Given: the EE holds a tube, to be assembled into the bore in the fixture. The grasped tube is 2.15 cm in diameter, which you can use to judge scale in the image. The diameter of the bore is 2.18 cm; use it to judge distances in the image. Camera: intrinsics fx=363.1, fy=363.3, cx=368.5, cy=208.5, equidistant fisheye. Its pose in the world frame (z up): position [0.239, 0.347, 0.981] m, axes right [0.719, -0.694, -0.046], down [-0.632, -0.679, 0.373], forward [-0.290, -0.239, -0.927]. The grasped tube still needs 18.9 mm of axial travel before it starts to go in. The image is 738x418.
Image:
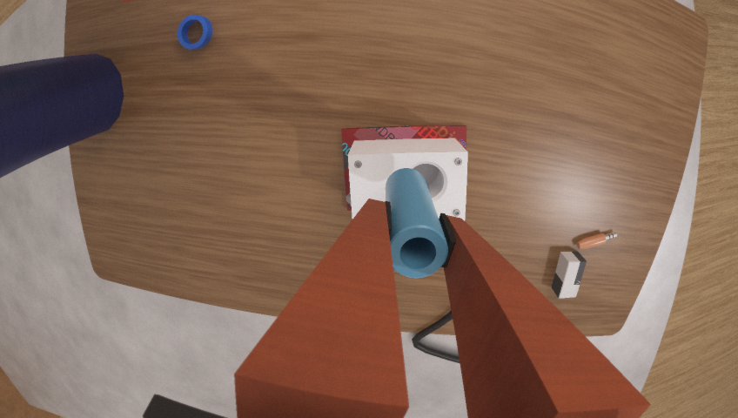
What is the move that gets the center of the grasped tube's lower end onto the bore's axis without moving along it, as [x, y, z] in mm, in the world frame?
[6.8, -10.8, 0.0]

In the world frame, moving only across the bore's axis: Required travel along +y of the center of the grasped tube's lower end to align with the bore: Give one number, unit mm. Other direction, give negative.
-10.8

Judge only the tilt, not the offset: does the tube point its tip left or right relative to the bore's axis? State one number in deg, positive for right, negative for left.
-0.6

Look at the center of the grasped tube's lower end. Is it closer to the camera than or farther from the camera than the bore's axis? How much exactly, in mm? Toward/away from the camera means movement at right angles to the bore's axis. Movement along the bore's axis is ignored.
6.3 mm closer

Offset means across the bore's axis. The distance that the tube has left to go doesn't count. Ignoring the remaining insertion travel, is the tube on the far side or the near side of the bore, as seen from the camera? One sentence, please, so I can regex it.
It is on the near side.

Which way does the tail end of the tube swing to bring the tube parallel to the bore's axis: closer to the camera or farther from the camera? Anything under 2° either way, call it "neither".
neither
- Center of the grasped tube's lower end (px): (405, 187)
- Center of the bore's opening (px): (425, 182)
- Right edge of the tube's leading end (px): (425, 182)
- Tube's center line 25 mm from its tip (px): (409, 206)
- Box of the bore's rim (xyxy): [406, 164, 444, 200]
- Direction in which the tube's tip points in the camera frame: [0.03, -0.39, 0.92]
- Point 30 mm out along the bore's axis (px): (431, 201)
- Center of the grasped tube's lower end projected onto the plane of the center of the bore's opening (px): (404, 177)
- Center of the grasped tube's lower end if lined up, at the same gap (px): (429, 193)
